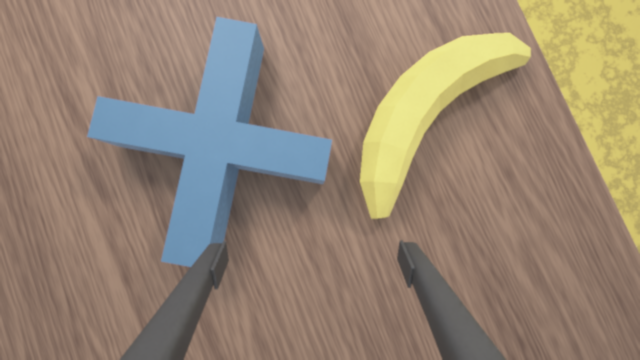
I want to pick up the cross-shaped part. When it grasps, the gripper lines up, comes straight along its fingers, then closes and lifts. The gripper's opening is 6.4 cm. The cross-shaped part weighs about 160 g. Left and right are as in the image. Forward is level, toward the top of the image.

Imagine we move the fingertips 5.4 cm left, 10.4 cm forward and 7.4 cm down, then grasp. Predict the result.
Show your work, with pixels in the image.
Open fingertips: [179, 71] and [279, 71]
Their height above the table: 1.0 cm
Way in: clear.
The fingers overlap it by 2.3 cm from their tips.
Width at the pads: 2.6 cm
Once gripped, the pads press on it about 10° from head-on.
Weight: about 160 g
Center of mass: [218, 143]
The pads can hold that.
Answer: It's held firmly, and lifts cleanly.

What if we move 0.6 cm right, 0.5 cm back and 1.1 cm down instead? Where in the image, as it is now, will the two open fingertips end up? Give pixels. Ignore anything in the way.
[248, 260] and [404, 259]
